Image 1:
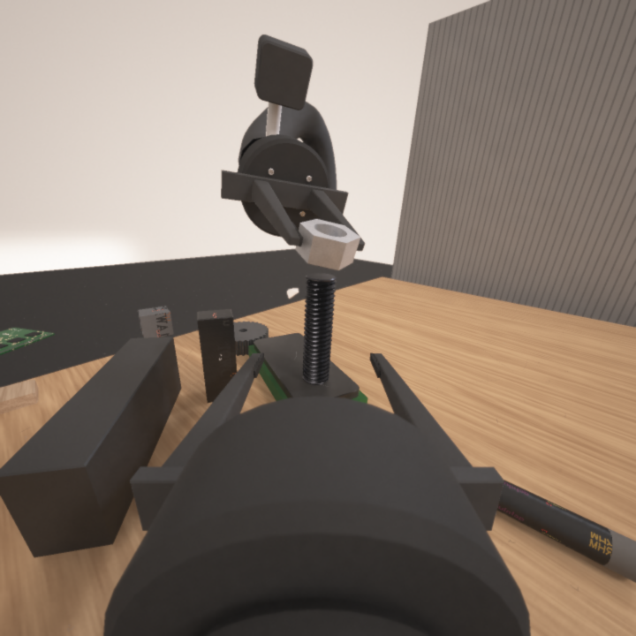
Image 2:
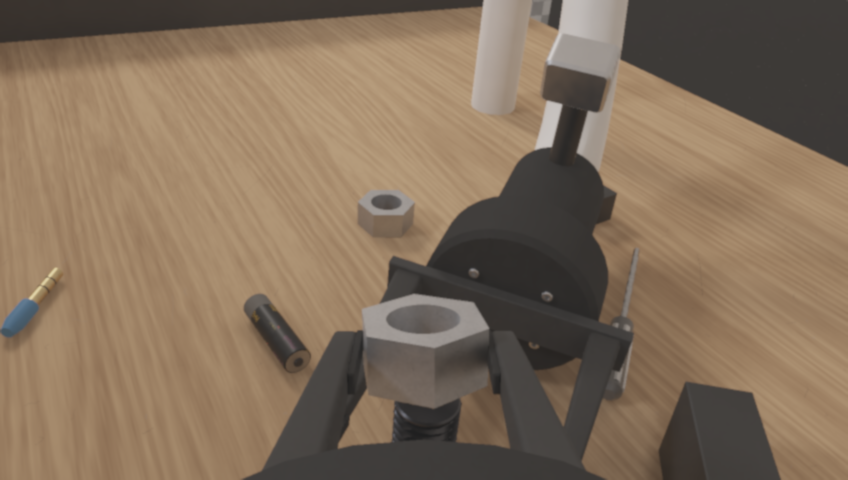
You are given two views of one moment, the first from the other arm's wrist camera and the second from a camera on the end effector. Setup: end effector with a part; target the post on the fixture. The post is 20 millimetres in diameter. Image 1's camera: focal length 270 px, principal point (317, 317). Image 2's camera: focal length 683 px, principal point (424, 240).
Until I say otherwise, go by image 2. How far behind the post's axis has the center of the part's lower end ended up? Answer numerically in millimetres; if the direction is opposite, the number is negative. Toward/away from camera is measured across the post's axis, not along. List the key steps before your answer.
Image 2: lower end at (423, 375), post at (428, 399)
Image 1: lower end at (324, 256), post at (321, 276)
Let g be the gap along the axis, d the offset away from image 2's camera, and s the offset to the right in image 2
s ≈ -2.1 mm
In image 2 it looks 6.3 mm out along the axis: 0.69 g + 0.72 d + 0.01 s = 6.3
In image 1 it looks 12.3 mm out along the axis: 0.98 g - 0.21 d - 0.07 s = 12.3
Solving: g = 11.8 mm, d = -2.6 mm
Answer: -2.6

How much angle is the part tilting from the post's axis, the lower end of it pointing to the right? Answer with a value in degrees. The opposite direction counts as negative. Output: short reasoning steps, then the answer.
Lower end at (423, 375)
10 mm back along its center line: (423, 342)
If it were straight, that would be at (426, 348)
The difference has a component of 3.4 px to the left
At about 3.68 px/mm, that's 3.4 / 3.68 = 0.9 mm
Its tail end leans asin(0.9 / 10) = 5° that way, so its lower end points to the right
Answer: 5

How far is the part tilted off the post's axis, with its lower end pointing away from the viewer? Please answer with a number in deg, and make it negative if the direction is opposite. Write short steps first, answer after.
If it were straight, the part would be seen about 46° from end-on
It's seen about 62° from end-on
Its tail end leans 62 - 46 = 16° away from the viewer, so its lower end points toward the viewer
Answer: -16

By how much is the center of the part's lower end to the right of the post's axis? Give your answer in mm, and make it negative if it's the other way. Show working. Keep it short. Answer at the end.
Lower end at (423, 375), post at (428, 399)
Gap along the axis ≈ 11.9 mm
Pushed straight on, it lands at (420, 404)
Its miss has a component of 7.3 px to the left
Scale that way ≈ 3.46 px/mm
Offset = 7.3 / 3.46 = 2.1 mm
Answer: -2.1

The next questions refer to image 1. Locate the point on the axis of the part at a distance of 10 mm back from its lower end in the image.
(327, 241)

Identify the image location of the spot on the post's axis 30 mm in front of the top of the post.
(323, 226)

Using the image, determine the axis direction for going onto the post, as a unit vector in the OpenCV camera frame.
[-0.05, 0.93, 0.36]

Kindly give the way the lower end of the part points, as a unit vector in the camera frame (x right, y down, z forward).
[-0.21, 0.79, 0.57]

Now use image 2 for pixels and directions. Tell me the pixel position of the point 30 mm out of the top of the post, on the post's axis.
(436, 319)

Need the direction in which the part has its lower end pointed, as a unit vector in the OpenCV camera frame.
[0.00, 0.96, 0.28]

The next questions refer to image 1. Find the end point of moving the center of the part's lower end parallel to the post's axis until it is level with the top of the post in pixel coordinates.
(323, 275)
